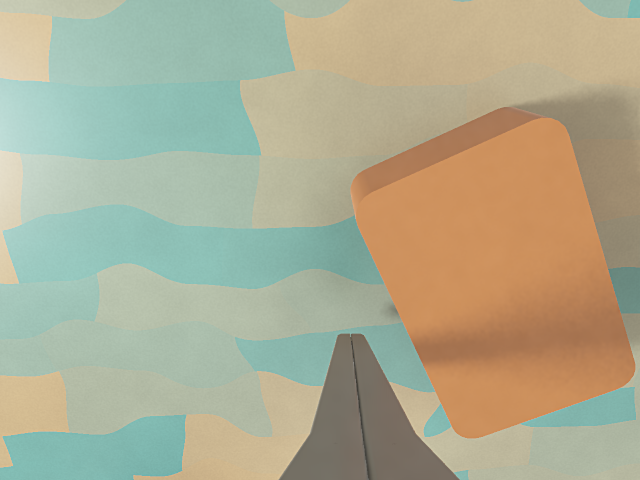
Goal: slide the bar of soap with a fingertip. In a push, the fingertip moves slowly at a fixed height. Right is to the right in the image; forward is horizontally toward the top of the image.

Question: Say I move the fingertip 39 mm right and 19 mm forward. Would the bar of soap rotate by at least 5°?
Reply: No
